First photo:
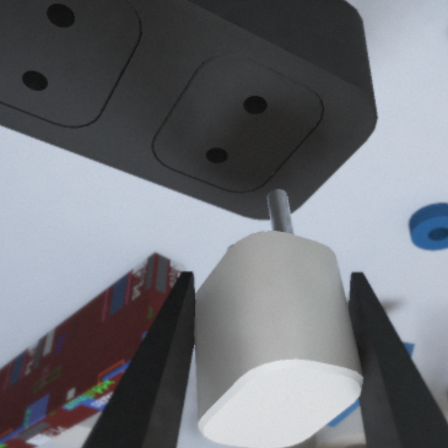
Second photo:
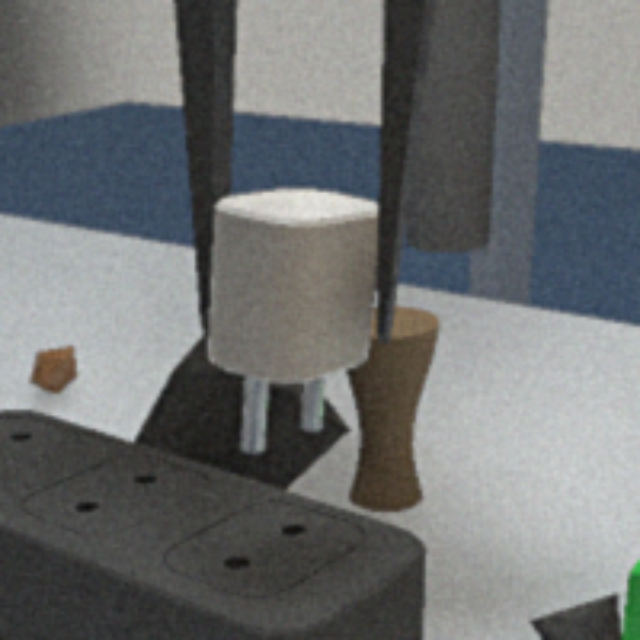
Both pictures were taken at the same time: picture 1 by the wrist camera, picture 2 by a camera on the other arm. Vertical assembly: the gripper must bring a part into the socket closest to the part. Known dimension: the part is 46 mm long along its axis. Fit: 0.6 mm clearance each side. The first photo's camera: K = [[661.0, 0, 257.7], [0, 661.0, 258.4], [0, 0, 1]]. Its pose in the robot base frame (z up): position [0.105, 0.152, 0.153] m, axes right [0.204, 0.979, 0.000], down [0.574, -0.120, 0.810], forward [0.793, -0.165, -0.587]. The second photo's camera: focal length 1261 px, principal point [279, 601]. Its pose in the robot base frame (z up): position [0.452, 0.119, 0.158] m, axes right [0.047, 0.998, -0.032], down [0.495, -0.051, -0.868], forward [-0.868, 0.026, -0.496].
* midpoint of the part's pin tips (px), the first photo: [255, 222]
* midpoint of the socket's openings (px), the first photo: [235, 131]
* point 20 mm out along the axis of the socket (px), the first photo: [233, 193]
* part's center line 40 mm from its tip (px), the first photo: [276, 382]
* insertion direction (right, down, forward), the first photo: [0.00, -0.81, 0.59]
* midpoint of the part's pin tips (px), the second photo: [282, 439]
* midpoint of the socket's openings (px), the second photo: [265, 545]
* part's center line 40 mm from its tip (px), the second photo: [298, 236]
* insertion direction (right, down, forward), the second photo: [0.03, 0.87, 0.50]
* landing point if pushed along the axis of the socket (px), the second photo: [285, 553]
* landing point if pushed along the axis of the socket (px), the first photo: [255, 140]
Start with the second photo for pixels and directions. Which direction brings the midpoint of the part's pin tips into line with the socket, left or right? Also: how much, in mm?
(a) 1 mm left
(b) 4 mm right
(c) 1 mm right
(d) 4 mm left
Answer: d
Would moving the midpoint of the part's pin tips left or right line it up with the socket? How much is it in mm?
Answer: left, 4 mm
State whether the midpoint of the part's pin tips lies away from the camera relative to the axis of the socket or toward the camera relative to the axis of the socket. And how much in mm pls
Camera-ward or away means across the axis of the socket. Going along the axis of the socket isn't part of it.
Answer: toward, 4 mm
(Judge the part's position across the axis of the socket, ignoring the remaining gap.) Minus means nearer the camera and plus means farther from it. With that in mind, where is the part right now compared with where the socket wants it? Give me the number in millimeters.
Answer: -4 mm
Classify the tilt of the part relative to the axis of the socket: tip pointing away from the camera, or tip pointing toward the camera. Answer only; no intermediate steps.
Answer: toward
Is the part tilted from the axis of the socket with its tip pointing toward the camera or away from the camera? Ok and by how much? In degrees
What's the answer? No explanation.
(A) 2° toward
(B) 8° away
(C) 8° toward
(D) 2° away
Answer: A
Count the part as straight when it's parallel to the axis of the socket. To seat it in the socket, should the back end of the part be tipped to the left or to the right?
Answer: left
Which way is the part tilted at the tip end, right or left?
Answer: Left
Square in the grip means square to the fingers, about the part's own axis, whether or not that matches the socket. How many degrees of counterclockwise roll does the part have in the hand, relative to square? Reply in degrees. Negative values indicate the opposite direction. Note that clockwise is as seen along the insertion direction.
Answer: -30
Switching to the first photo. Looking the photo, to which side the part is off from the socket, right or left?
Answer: Right
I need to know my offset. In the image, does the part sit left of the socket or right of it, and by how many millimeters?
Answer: Right of it, 5 mm
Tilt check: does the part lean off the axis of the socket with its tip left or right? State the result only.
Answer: left
